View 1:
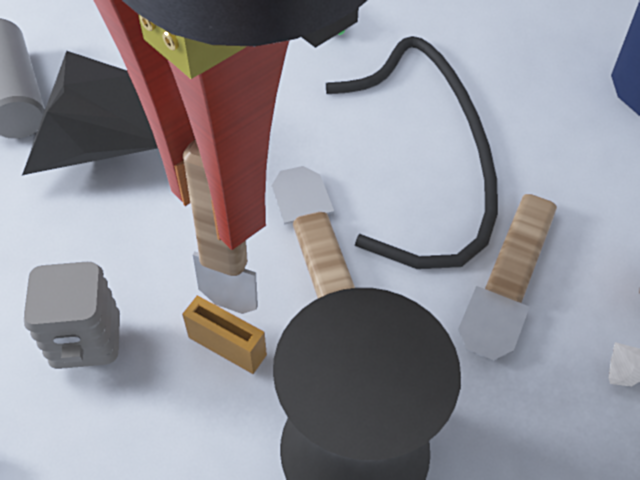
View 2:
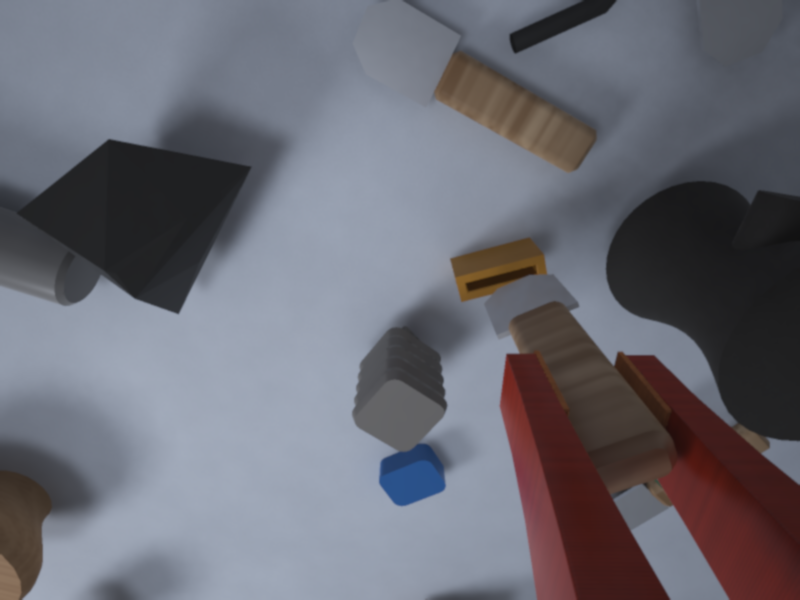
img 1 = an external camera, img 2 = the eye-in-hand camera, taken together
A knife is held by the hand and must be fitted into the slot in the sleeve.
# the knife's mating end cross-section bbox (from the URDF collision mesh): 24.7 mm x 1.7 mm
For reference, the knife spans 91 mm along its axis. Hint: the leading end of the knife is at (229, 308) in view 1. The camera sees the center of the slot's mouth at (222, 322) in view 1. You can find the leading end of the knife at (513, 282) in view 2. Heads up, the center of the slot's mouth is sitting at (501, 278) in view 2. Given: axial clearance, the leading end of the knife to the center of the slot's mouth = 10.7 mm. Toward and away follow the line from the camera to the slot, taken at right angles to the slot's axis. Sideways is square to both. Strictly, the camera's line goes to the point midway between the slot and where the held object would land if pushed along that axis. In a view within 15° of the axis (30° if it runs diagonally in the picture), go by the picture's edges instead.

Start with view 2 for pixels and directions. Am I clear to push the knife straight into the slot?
No. Swing the knife's tail end 2° further from the camera, pivoting on its tip. Twist it 10° clockwise, as seen from its tail end. Shift the knife 0.003 m to the left and 0.001 m further from the camera. Then guide it straight in.

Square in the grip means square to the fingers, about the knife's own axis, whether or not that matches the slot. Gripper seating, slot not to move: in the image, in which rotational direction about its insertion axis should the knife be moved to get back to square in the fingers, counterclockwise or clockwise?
Clockwise
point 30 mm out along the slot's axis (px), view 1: (215, 284)
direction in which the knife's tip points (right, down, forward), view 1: [-0.04, 0.59, 0.80]
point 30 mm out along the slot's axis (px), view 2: (520, 314)
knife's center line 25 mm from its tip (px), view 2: (531, 312)
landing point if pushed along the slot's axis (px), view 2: (507, 271)
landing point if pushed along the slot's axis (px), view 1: (231, 321)

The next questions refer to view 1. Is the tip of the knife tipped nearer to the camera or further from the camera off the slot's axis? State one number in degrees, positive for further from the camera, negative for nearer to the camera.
-1
